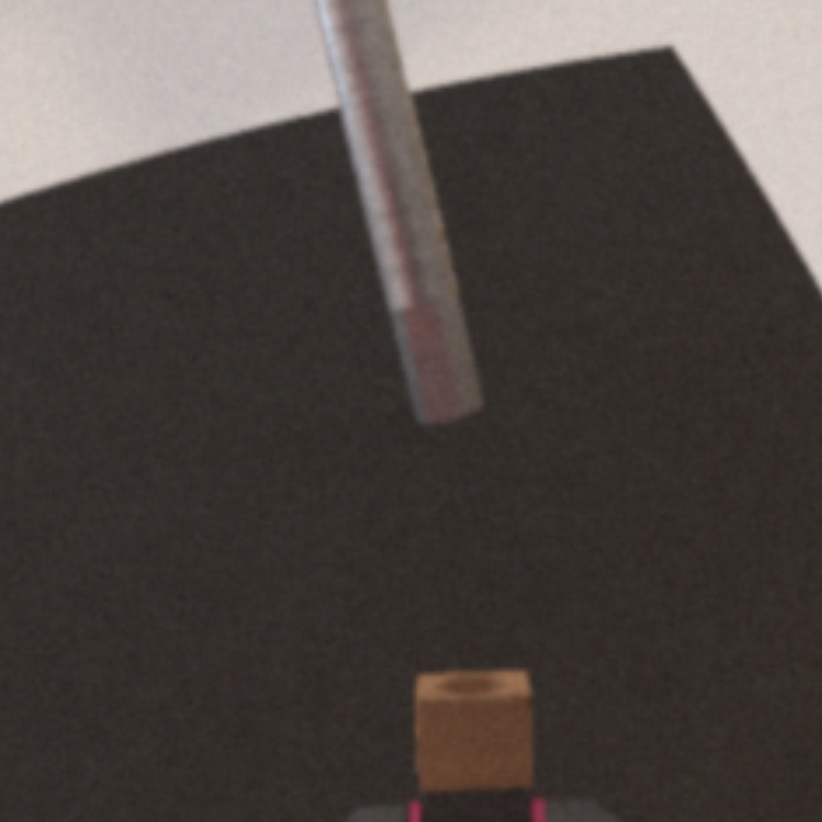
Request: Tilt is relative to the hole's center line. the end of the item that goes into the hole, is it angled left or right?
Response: right

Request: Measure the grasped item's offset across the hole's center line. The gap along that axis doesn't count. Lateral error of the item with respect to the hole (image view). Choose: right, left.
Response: Left

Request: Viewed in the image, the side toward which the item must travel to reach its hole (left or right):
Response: Right

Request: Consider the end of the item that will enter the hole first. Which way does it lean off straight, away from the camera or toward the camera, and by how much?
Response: Away from the camera, 8°

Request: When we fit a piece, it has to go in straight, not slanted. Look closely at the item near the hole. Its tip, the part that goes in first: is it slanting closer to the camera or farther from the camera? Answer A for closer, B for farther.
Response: B
